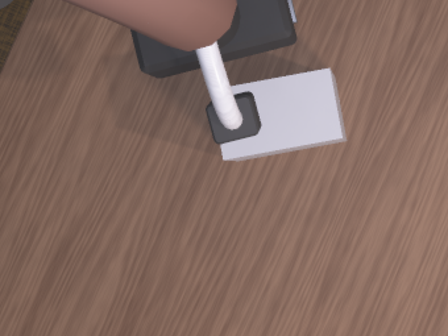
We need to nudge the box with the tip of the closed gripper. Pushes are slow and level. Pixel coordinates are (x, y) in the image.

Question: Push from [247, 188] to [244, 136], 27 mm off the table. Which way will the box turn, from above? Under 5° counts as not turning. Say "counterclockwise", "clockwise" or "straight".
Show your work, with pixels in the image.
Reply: In the image, it goes mostly up.
The center of mass is at [282, 116].
The push's line passes left of the center of mass.
Pushing up, left of the center of mass, turns it clockwise.
Answer: clockwise
